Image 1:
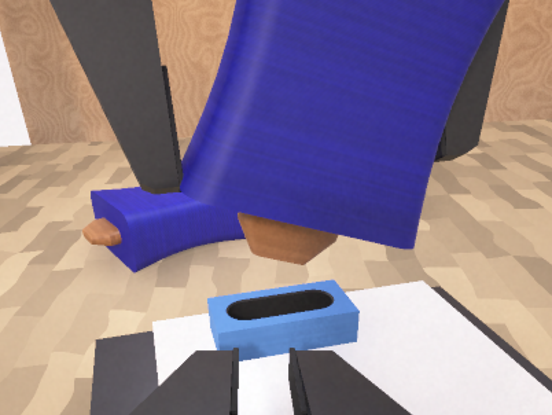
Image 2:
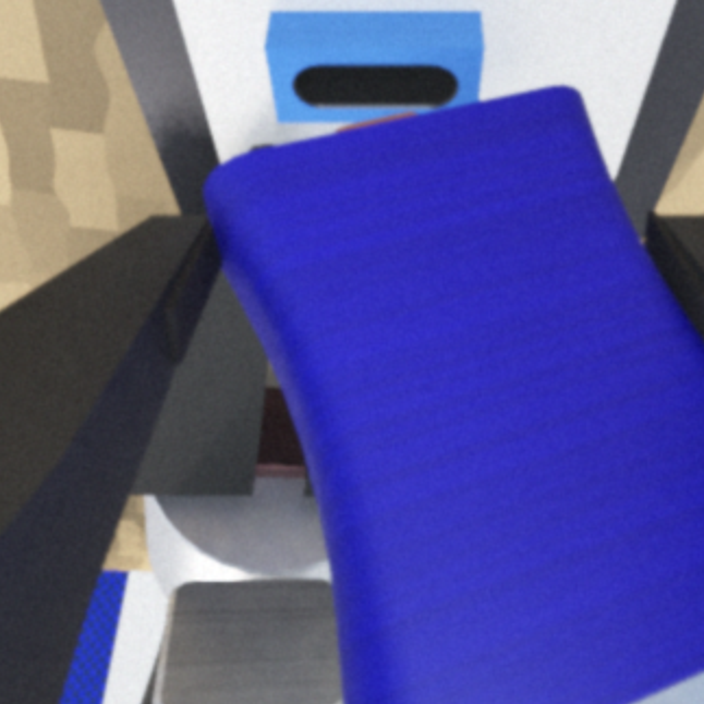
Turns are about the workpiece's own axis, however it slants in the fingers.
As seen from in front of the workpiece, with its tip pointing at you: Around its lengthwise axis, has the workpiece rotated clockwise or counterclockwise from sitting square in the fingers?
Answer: counterclockwise
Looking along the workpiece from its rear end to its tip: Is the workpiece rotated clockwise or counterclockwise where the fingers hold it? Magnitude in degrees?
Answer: clockwise, 3 degrees
